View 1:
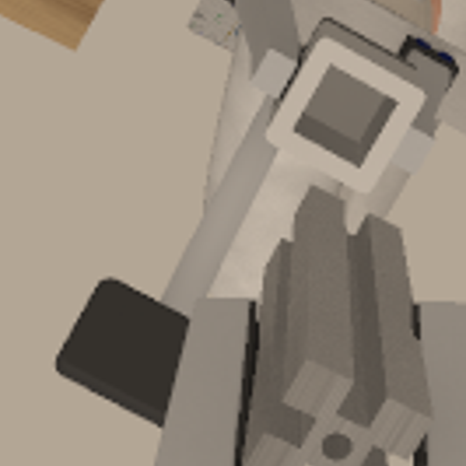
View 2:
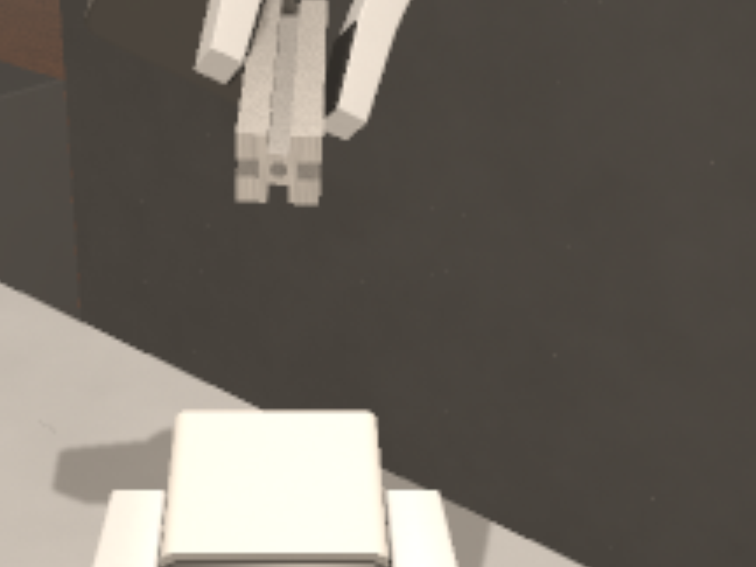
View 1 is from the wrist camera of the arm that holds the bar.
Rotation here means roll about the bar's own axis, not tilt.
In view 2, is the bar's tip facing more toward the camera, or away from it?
Toward
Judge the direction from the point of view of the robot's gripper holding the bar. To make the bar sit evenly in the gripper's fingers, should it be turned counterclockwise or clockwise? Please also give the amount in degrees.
Counterclockwise, 27 deg
